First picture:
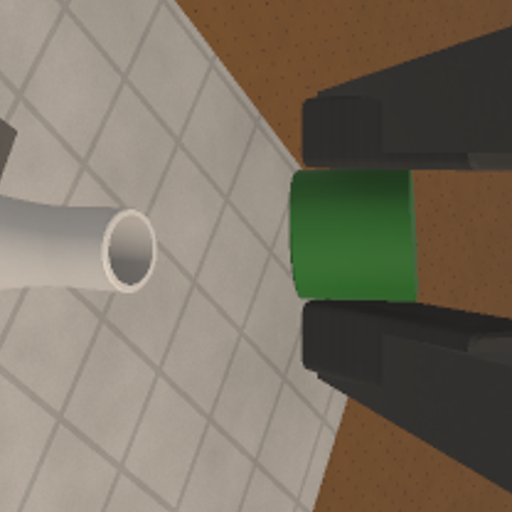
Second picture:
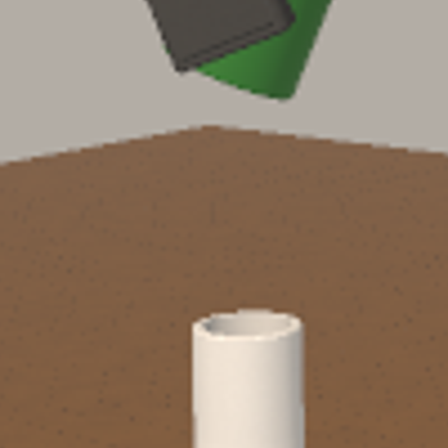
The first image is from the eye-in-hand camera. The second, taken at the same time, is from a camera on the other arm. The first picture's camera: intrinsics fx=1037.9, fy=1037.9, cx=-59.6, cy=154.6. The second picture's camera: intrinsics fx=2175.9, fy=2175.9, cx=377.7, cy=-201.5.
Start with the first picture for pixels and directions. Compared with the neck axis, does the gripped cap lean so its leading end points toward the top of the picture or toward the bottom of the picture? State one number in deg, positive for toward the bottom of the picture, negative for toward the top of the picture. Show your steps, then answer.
Leading end at (298, 234)
10 mm back along its center line: (377, 233)
If it were straight, that would be at (368, 237)
The difference has a component of 4.3 px toward the top of the picture
At about 7.69 px/mm, that's 4.3 / 7.69 = 0.6 mm
Its tail end leans asin(0.6 / 10) = 3° that way, so its leading end points toward the bottom of the picture
So: +3
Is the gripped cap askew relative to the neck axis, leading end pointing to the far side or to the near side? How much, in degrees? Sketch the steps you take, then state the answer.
If it were straight, the gripped cap would be seen about 60° from end-on
It's seen about 82° from end-on
Its tail end leans 82 - 60 = 22° to the far side, so its leading end points to the near side
So: near side, 22°
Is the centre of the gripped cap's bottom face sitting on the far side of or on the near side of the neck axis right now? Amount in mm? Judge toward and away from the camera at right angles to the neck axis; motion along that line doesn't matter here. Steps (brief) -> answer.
The first picture: leading end at (298, 234), neck at (131, 250)
The second picture: leading end at (227, 73), neck at (247, 324)
Let g be the gap along the axis, d the offset away from the first picture's camera, and s the offset downward in the first picture
s ≈ -3.5 mm
In the first picture it looks 22.2 mm out along the axis: 0.78 g + 0.63 d + 0.01 s = 22.2
In the second picture it looks -1.8 mm across the axis (right is positive): 0.98 d - 0.22 s = -1.8
Solving: g = 30.6 mm, d = -2.6 mm
So: near side, 2.6 mm
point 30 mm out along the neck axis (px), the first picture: (303, 260)
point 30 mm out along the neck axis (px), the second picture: (242, 82)
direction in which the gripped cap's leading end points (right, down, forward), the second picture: [-0.37, 0.93, 0.01]
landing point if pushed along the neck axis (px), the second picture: (232, 317)
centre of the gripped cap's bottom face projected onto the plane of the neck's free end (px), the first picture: (121, 227)
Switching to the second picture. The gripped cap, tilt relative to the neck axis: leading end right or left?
left
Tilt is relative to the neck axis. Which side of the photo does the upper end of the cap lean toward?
The right.
